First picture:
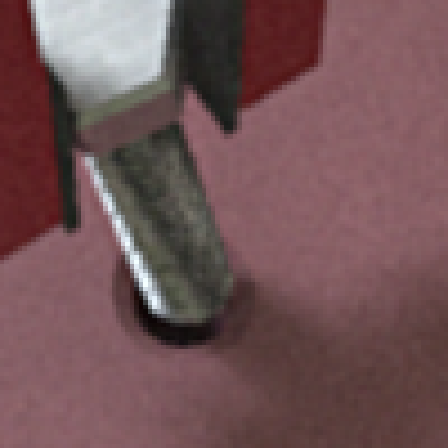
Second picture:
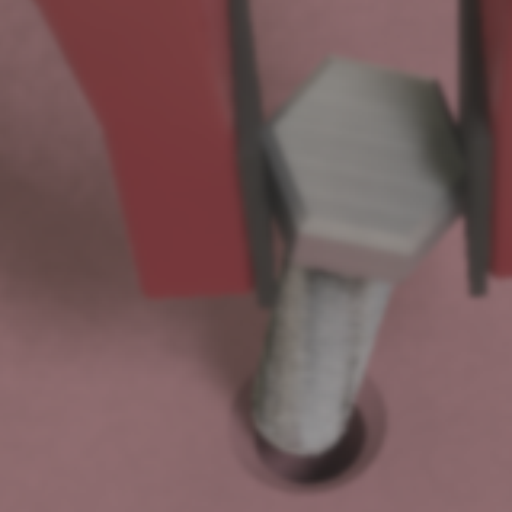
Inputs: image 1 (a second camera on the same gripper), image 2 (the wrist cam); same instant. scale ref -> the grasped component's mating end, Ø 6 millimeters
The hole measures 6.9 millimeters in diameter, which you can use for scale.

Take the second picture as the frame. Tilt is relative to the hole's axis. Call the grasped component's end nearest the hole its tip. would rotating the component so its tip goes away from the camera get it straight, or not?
no
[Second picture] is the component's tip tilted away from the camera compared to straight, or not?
yes
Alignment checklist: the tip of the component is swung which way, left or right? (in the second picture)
left
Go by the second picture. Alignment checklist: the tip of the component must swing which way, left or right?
right
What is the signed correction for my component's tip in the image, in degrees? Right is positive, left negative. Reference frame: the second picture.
10°
